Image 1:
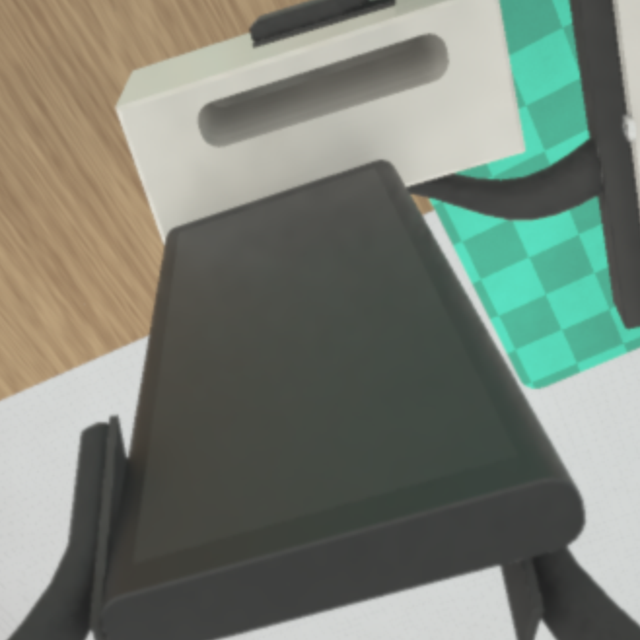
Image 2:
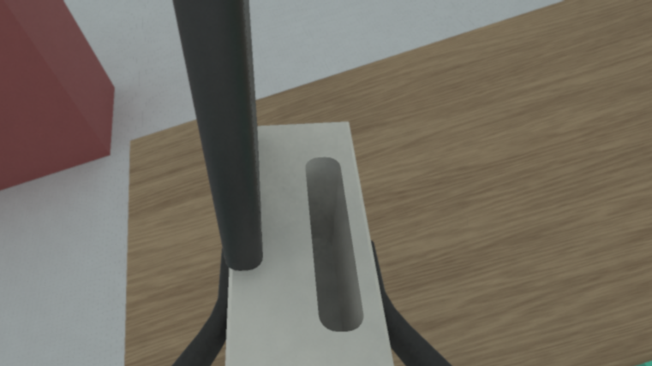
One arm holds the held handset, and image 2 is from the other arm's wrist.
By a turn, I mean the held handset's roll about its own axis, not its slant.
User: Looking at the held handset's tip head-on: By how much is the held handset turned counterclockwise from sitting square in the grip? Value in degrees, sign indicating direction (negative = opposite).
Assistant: -15
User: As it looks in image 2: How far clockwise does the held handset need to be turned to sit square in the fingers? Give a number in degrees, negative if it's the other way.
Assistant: +15
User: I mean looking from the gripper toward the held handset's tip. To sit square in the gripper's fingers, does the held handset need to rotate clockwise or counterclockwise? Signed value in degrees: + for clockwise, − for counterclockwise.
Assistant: +15
